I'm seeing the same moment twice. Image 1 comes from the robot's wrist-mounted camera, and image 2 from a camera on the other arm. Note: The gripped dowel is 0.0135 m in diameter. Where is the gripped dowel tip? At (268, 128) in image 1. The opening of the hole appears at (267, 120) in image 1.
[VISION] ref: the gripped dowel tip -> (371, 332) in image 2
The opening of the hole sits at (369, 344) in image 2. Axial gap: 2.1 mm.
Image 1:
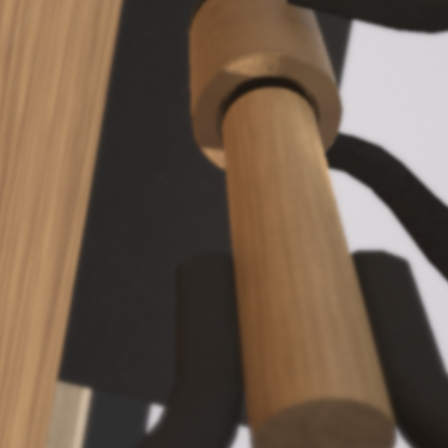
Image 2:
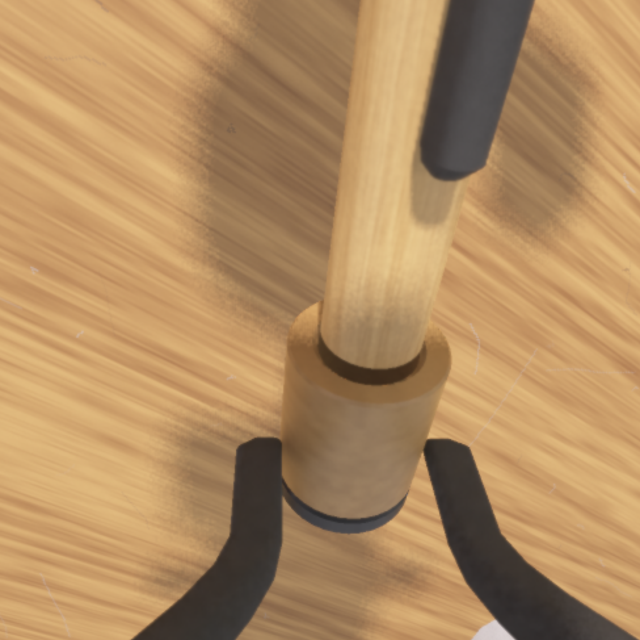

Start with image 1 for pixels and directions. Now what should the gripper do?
It's lined up and straight, so guide it straight in.
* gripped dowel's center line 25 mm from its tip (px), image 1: (288, 242)
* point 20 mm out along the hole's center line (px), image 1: (282, 205)
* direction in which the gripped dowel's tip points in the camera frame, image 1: [-0.03, -0.60, 0.80]
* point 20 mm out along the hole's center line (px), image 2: (396, 210)
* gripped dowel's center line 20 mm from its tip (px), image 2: (399, 193)
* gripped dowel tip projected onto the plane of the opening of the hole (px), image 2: (369, 344)
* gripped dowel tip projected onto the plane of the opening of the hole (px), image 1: (267, 120)
